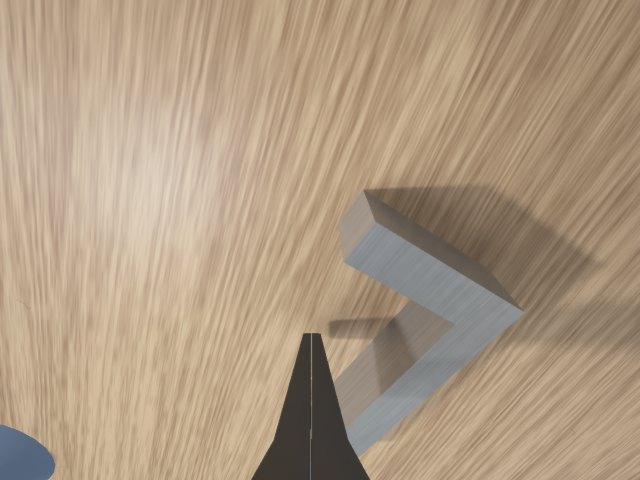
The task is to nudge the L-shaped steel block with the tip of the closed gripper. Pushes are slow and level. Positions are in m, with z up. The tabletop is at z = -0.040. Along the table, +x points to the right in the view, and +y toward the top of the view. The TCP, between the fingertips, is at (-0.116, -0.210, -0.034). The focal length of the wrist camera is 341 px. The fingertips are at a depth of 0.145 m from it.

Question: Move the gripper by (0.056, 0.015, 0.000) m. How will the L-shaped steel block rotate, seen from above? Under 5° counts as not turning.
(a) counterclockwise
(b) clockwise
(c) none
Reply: b

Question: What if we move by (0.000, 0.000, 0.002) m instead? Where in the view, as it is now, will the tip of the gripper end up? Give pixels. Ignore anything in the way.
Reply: (311, 343)

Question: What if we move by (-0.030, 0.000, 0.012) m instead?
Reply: (235, 362)

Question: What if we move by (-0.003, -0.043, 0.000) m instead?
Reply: (306, 407)

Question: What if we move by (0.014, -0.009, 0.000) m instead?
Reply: (343, 355)
